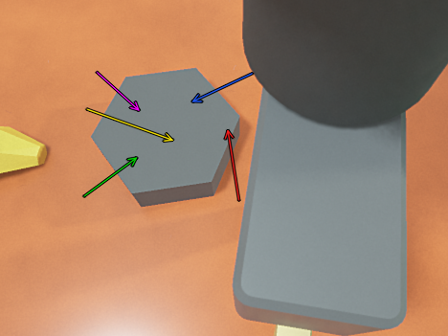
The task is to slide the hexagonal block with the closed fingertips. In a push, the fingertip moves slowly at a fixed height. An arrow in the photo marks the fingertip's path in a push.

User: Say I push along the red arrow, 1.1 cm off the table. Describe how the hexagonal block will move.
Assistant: It slides, and turns counterclockwise by about 15° (seen from above).
